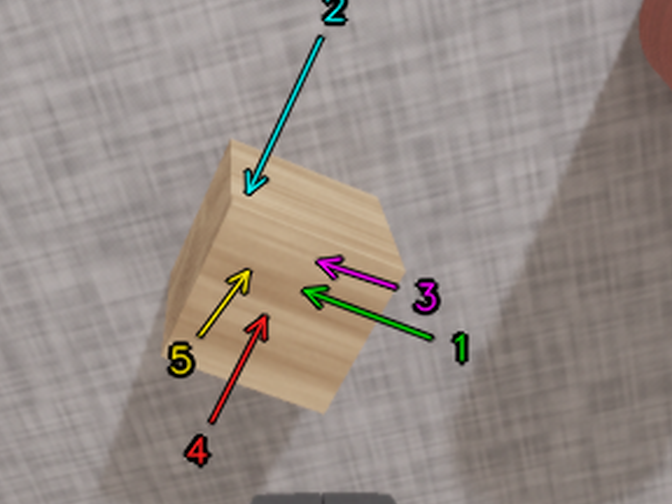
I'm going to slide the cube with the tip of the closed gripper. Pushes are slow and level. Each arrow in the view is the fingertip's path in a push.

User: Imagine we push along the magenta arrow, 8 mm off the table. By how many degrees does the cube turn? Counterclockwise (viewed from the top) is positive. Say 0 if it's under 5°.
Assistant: 0

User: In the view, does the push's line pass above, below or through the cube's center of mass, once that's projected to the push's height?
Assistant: Through it

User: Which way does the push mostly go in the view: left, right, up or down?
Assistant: left

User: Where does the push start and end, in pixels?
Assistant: From [395, 287] to [319, 262]
